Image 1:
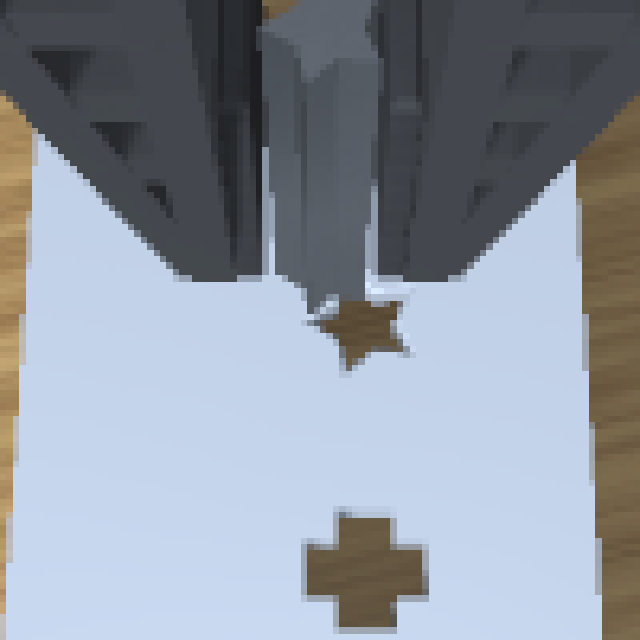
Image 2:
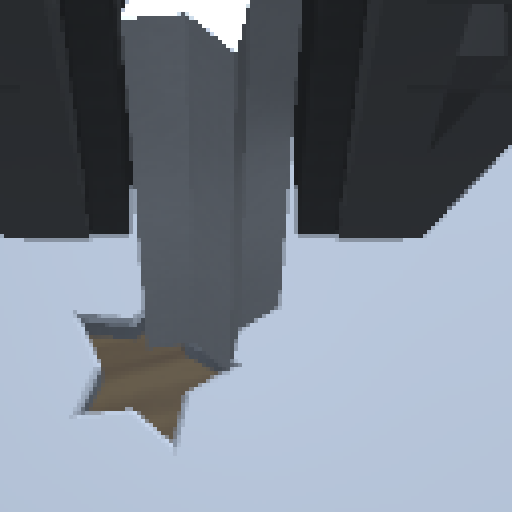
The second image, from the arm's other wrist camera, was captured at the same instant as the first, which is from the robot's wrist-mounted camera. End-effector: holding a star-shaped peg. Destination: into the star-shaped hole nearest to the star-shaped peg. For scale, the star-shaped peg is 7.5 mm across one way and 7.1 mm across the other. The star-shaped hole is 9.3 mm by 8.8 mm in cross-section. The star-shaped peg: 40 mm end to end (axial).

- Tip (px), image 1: (324, 273)
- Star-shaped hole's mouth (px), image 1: (363, 319)
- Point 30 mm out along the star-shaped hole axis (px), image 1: (374, 177)
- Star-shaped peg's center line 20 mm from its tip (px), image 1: (325, 170)
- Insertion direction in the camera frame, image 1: [0.00, 0.33, 0.94]
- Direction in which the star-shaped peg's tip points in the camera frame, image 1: [0.00, 0.33, 0.94]
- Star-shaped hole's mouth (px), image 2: (147, 365)
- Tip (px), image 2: (206, 307)
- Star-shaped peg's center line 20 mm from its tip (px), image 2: (205, 164)
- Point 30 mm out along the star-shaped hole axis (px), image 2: (131, 167)
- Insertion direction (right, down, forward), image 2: [0.00, 0.33, 0.94]
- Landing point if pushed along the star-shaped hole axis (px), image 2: (207, 368)
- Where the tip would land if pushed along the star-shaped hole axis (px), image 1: (324, 317)
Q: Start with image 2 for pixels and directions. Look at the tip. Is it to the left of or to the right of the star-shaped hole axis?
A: Right
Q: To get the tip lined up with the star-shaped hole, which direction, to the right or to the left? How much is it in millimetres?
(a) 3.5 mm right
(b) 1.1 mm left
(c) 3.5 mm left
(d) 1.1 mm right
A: c
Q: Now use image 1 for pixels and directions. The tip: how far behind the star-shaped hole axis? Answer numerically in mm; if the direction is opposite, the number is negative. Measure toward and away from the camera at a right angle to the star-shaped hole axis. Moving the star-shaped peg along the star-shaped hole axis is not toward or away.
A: 0.0
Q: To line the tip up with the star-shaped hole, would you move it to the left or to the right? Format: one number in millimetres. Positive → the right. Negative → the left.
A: 3.5
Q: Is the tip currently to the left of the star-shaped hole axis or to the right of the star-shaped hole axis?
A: Left
